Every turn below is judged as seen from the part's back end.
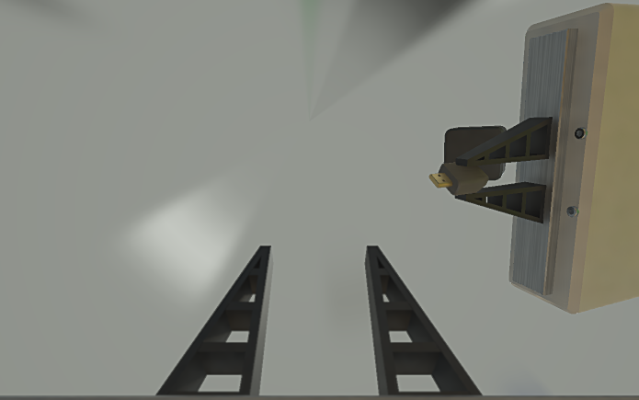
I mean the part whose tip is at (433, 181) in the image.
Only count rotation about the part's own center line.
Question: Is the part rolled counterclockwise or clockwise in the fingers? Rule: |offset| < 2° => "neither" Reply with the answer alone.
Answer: counterclockwise

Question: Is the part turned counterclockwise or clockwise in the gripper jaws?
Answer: counterclockwise
